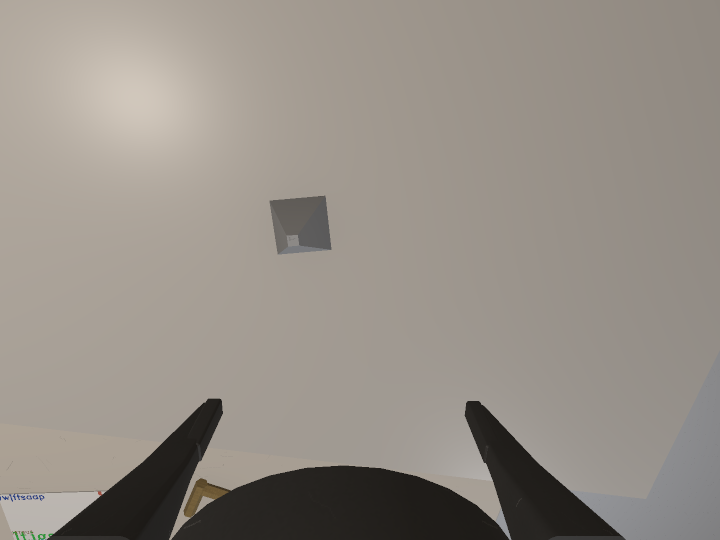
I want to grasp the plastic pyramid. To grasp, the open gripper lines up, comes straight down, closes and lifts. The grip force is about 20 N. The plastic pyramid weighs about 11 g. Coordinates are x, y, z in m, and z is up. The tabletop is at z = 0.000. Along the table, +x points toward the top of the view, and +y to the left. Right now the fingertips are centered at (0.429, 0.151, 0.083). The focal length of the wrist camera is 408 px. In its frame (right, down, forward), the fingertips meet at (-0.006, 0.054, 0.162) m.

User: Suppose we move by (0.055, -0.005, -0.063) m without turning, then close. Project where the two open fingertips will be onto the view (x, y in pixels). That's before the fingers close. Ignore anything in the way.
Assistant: (259, 232) and (450, 236)

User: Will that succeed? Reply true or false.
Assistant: true
